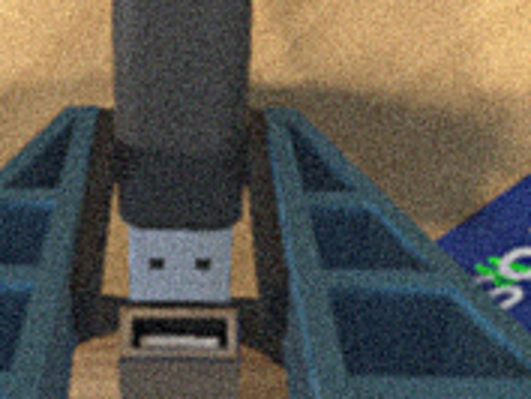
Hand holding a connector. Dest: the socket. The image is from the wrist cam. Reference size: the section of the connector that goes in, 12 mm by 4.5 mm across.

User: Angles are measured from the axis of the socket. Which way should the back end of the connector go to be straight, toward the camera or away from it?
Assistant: Toward the camera, by 13.9°.

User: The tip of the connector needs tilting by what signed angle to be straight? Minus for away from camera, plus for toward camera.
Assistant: -13.9°
